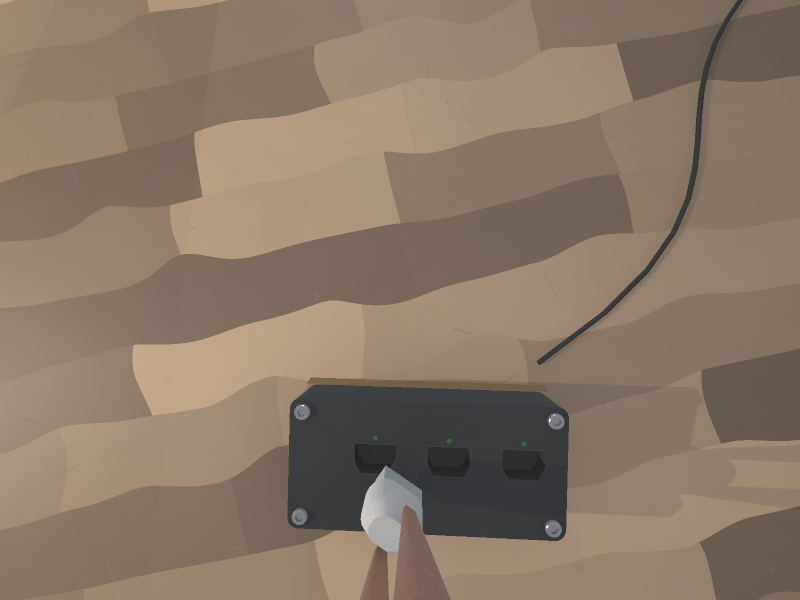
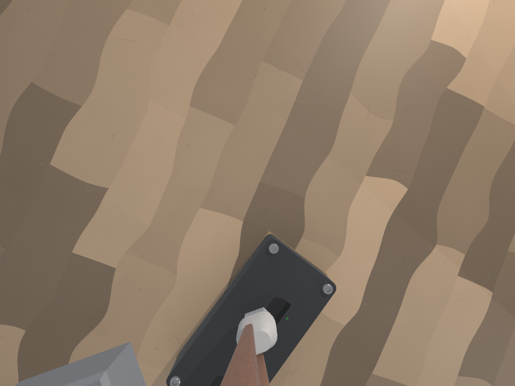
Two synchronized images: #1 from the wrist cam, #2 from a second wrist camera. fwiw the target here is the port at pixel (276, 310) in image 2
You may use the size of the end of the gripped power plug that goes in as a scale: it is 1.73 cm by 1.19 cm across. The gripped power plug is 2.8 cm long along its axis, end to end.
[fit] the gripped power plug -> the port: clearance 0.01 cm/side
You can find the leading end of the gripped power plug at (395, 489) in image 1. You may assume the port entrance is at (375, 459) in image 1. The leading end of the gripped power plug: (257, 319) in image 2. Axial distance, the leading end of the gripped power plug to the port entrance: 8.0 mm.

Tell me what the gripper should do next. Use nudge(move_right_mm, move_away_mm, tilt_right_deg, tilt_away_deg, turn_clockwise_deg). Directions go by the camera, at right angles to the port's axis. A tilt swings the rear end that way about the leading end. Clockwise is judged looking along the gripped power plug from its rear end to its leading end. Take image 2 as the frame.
nudge(12.4, -0.6, 2, 2, -33)
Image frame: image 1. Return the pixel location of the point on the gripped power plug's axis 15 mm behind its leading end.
(392, 511)
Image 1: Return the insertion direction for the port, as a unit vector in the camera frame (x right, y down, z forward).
[0.04, 0.00, 1.00]
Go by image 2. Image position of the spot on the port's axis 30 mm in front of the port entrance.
(281, 334)
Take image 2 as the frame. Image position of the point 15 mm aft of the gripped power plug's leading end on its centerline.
(256, 331)
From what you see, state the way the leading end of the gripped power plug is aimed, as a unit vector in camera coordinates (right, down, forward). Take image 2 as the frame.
[0.02, 0.07, 1.00]
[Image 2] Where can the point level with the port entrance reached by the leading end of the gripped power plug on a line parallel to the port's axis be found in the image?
(257, 313)
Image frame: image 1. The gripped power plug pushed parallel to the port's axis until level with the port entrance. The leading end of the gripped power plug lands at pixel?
(396, 480)
